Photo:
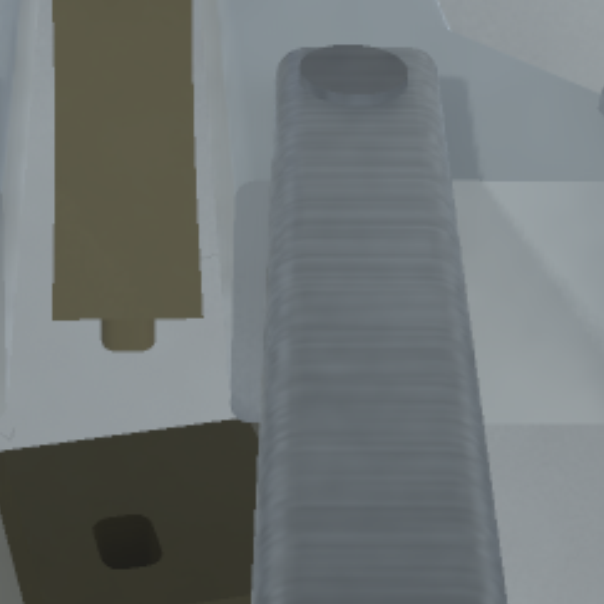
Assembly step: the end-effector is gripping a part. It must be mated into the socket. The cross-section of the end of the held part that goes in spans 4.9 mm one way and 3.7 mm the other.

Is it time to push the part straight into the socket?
No. Turn the part 12 deg anticlockwise, as seen from its tail end. Then push it straight in.
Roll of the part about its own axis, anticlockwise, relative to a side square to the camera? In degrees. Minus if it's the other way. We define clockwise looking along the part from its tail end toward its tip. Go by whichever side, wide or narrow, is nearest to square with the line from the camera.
0
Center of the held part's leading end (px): (128, 331)
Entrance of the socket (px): (127, 541)
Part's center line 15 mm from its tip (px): (125, 137)
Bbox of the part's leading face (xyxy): [101, 310, 155, 353]
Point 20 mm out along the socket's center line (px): (127, 298)
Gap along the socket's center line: 17.2 mm
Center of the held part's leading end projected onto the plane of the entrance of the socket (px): (128, 539)
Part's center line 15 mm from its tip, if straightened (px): (128, 137)
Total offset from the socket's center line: 0.2 mm
